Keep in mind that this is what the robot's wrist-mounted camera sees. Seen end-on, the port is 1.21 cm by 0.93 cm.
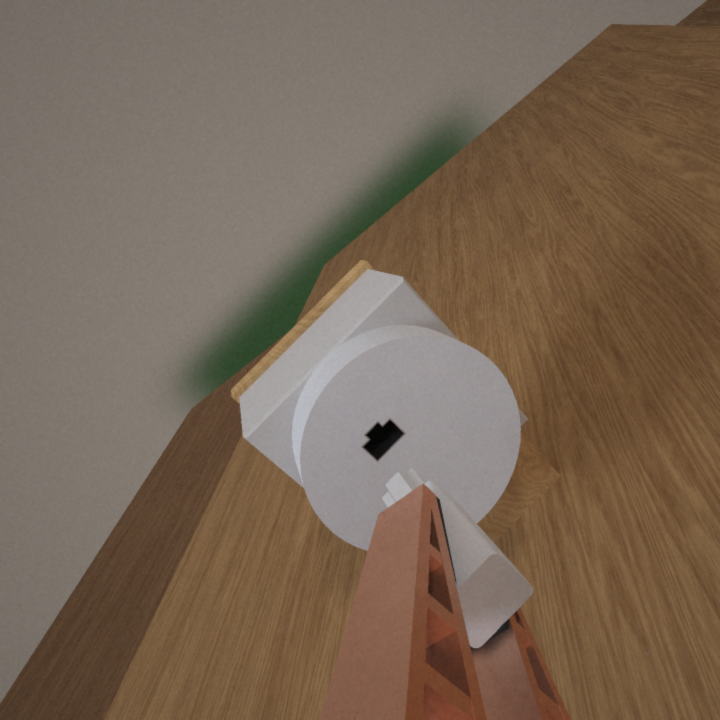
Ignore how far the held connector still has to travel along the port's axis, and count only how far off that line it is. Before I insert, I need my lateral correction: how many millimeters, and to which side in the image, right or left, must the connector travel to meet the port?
1.0 mm, right

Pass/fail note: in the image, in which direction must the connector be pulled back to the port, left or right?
Right

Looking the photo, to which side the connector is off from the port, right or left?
Left

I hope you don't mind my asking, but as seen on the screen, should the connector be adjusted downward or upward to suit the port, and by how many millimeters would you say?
Upward, 5.4 mm

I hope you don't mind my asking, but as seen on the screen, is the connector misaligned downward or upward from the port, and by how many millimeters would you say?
Downward, 5.4 mm
